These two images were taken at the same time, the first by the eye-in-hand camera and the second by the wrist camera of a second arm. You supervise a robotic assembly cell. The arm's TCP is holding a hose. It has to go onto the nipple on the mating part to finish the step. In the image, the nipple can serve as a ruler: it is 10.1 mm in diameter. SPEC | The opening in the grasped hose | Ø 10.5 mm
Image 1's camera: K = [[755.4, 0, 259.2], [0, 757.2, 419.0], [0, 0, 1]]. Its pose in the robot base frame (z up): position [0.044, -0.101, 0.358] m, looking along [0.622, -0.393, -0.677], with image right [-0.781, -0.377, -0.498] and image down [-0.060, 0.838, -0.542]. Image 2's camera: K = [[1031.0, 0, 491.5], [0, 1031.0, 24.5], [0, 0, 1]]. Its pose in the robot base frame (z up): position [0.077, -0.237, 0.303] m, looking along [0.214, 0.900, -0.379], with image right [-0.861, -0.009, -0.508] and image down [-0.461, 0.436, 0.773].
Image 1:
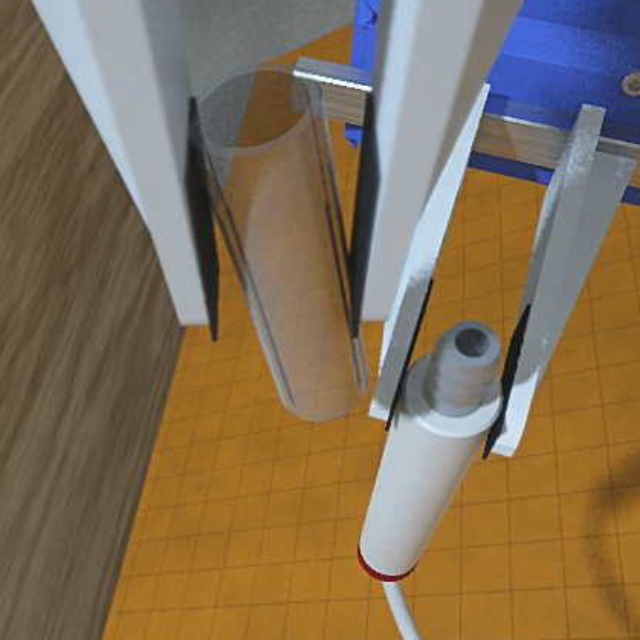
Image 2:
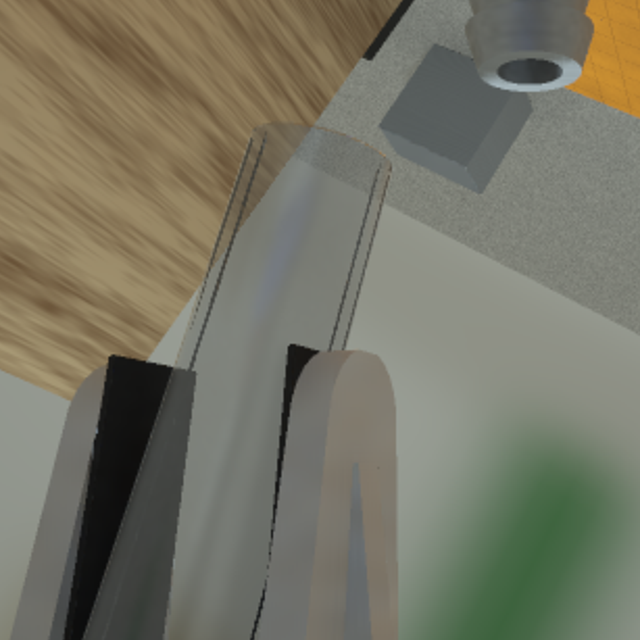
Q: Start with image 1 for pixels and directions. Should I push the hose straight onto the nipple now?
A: No. Tilt the hose's rear end 11 degrees to the right and 2 degrees toward the viewer, pivoting on its leading end. Move the hose 19.0 mm to the right and 13.0 mm away from the viewer. Then slide it straight on.
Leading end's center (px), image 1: (323, 383)
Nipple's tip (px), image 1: (472, 342)
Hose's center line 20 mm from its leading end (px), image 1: (299, 291)
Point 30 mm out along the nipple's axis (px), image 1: (531, 198)
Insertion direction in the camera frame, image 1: [0.04, 0.44, 0.90]
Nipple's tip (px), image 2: (529, 72)
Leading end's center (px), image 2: (323, 150)
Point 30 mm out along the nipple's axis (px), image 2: (534, 506)
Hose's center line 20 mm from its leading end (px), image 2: (254, 382)
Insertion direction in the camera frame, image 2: [0.01, -0.90, 0.44]
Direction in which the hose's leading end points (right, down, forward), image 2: [0.20, -0.87, 0.44]
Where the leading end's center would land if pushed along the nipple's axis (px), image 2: (324, 135)
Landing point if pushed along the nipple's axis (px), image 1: (323, 388)
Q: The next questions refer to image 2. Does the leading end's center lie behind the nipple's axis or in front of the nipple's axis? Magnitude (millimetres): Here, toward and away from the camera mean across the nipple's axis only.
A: 16.0 mm behind
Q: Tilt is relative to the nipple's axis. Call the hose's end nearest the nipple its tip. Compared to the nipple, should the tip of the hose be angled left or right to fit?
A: Left.
